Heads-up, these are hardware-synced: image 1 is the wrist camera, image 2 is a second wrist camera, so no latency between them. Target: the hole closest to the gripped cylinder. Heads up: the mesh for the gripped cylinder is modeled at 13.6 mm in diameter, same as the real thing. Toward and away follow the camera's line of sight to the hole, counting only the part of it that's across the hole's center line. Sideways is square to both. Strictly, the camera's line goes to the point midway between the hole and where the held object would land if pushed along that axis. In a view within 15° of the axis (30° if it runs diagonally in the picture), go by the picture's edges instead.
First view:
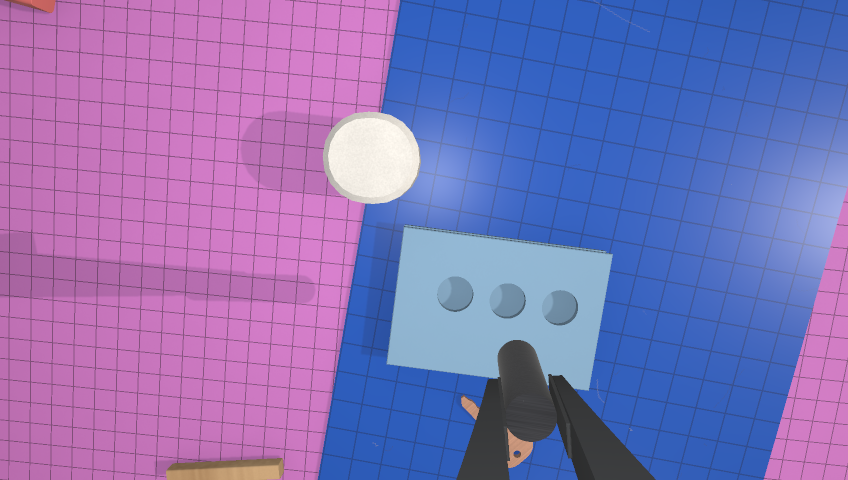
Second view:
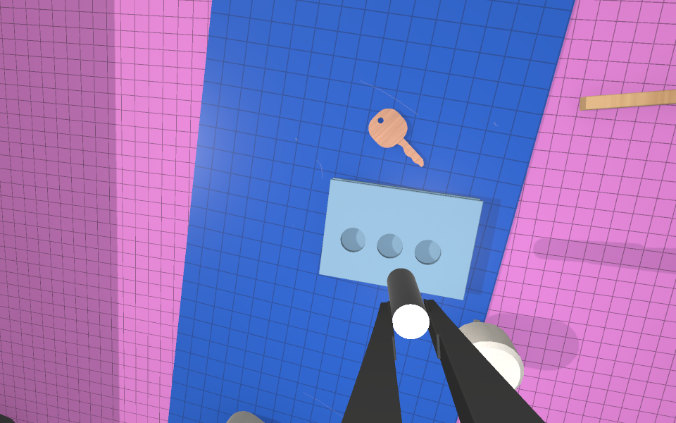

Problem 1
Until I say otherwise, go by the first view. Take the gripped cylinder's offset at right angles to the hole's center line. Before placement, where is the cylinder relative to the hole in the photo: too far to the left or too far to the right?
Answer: It's too far to the left.

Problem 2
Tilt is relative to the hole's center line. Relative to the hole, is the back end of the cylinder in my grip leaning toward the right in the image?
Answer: No

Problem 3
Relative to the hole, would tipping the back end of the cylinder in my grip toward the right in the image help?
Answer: Yes
